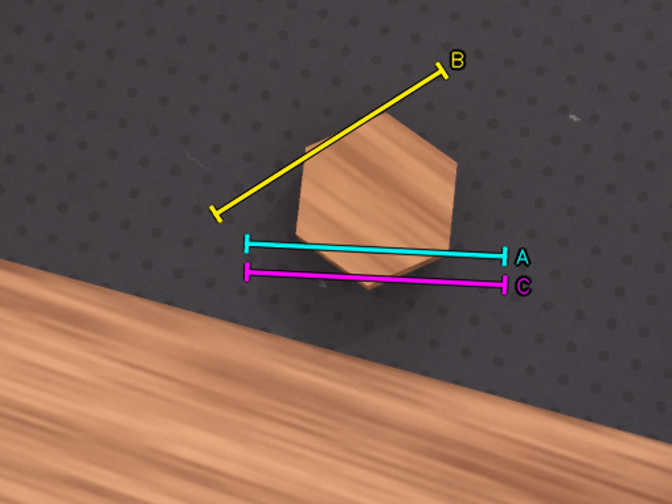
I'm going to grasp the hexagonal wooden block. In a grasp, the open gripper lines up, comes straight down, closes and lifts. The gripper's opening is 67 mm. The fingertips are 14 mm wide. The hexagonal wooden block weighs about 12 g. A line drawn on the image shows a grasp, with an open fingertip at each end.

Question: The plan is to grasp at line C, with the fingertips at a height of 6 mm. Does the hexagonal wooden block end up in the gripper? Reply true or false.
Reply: false
